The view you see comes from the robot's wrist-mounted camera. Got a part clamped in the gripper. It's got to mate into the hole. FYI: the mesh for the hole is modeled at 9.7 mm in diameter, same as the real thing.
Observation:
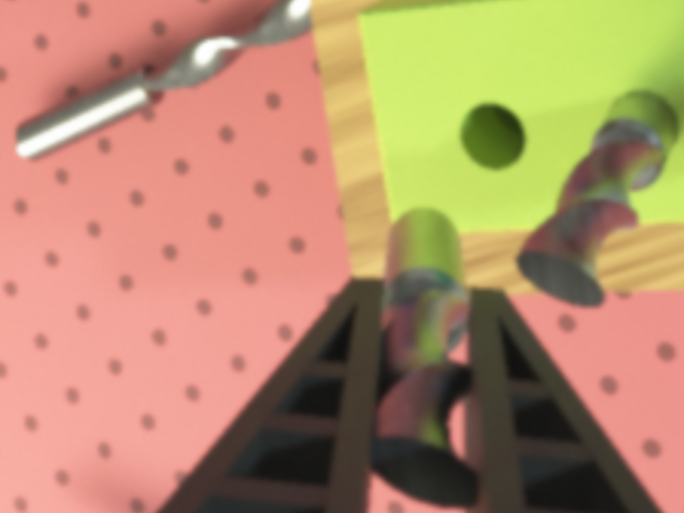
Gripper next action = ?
Tilt the part's tail end 16.2° to the left and 8.1° toward the bottom of the picture, pivoting on its leading end. Move the part 3 mm to the right and 8 mm toward the top of the picture. Then guide it straight in.
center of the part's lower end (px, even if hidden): [424, 243]
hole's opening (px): [492, 136]
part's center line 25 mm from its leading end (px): [424, 291]
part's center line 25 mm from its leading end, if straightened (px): [360, 319]
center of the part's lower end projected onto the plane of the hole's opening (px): [469, 189]
